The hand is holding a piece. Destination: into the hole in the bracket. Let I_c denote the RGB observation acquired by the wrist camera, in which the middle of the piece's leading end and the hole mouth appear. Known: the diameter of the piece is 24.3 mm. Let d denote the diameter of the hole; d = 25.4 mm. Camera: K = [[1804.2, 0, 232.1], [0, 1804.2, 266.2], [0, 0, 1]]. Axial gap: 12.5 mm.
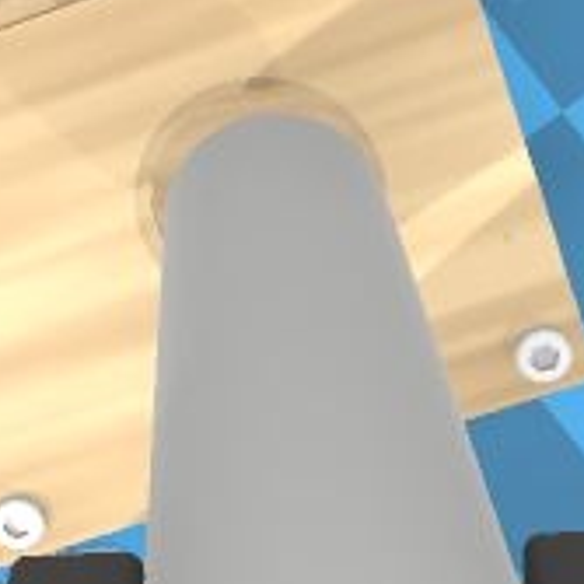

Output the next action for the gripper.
Tilt the piece's rear end 3° left, pivoting on its leading end. Shift the piece 2 mm left and 2 mm to the far side. Then guide it straight in.

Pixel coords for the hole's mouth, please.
[260, 200]

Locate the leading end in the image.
[276, 221]

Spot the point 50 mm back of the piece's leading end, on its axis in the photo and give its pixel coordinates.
[301, 406]

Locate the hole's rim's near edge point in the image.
[263, 93]

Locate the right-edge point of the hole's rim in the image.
[370, 203]

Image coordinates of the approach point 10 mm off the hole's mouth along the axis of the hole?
[259, 228]

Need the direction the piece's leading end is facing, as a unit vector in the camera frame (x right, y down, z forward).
[-0.02, -0.33, 0.94]

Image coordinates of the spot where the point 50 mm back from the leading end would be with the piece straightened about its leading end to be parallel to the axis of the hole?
[273, 413]

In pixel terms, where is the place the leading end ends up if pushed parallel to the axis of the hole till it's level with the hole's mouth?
[276, 187]
